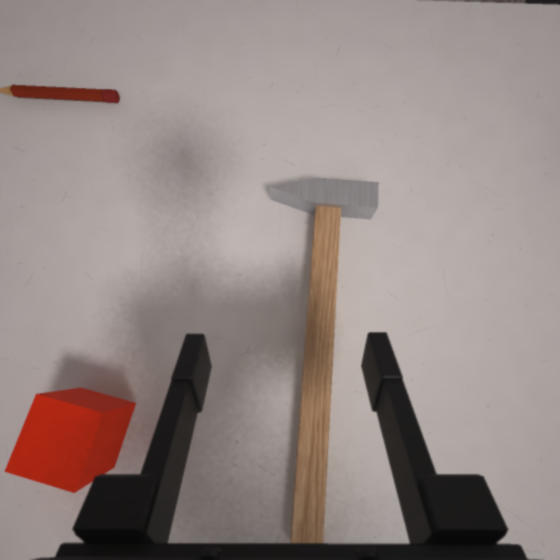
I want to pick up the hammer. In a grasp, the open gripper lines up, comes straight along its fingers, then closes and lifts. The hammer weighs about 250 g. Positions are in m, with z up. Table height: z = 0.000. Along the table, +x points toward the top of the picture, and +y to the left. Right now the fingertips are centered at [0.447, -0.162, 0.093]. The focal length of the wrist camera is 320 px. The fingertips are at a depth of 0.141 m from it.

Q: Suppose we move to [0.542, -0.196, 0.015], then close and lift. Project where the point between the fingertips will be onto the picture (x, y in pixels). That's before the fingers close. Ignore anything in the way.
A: [331, 221]

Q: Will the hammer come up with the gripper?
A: Yes
